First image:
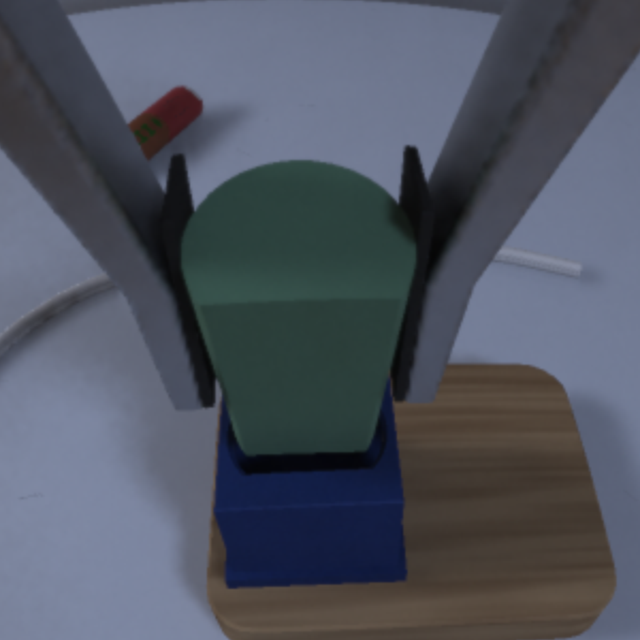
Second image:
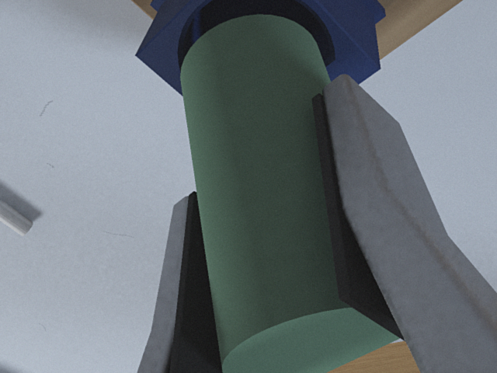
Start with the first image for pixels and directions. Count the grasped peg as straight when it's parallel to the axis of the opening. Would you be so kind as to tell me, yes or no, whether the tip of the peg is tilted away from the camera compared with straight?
Yes

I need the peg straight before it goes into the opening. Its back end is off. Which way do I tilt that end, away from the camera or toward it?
Away from the camera.
